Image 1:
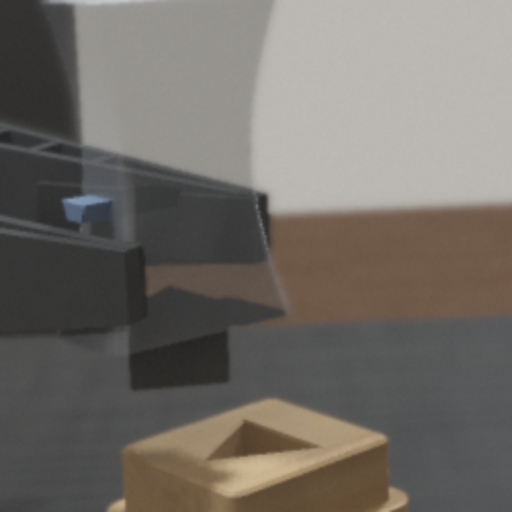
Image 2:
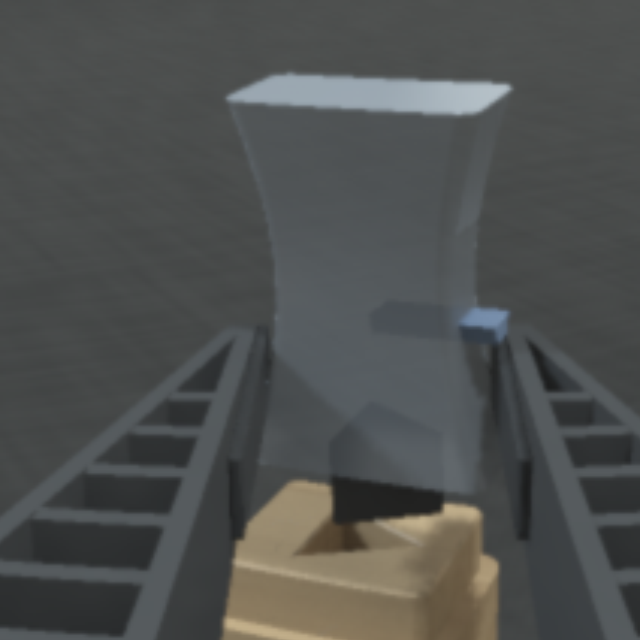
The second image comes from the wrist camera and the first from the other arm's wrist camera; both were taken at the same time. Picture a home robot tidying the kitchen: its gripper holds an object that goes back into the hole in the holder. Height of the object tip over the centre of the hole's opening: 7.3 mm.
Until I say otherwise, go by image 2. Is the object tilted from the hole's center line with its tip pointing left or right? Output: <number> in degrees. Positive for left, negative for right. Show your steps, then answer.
Tip at (383, 506)
30 mm back along its center line: (373, 228)
If it were straight, that would be at (383, 227)
The difference has a component of 9.8 px left
At about 10.57 px/mm, that's 9.8 / 10.57 = 0.9 mm
Its top leans asin(0.9 / 30) = 2° that way, so its tip points right
So: -2
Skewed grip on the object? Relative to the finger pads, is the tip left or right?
Right
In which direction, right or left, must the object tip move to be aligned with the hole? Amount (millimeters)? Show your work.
Tip at (383, 506), hole at (353, 533)
Gap along the axis ≈ 7.3 mm
Pushed straight in, it lands at (383, 568)
Its miss has a component of 30.5 px right
Scale that way ≈ 9.66 px/mm
Offset = 30.5 / 9.66 = 3.2 mm
So: 3.2 mm left
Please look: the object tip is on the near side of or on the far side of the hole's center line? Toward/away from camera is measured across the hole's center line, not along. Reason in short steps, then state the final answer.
Image 2: tip at (383, 506), hole at (353, 533)
Image 1: tip at (177, 379), hole at (254, 442)
Let g be the gap along the axis, d the offset away from image 2's camera, and s the offset to the right in image 2
s ≈ 3.2 mm
In image 2 it looks 2.8 mm out along the axis: 0.88 g + 0.48 d - 0.01 s = 2.8
In image 1 it looks -8.3 mm across the axis (right is positive): 0.86 d - 0.51 s = -8.3
Solving: g = 7.4 mm, d = -7.8 mm
So: Near side
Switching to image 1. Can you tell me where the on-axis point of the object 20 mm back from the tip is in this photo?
(170, 203)
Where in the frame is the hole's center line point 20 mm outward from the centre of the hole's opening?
(245, 267)
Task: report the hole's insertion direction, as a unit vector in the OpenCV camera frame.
[0.04, 0.99, 0.12]
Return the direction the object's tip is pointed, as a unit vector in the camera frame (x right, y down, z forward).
[0.03, 1.00, 0.09]
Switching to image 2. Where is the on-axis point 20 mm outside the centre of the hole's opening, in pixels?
(351, 364)
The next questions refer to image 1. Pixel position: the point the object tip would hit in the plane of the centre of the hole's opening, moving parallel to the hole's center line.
(181, 442)
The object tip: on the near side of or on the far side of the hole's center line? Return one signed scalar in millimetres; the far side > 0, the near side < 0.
+1.5
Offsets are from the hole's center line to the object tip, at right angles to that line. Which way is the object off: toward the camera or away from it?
Away from the camera, 1.5 mm.
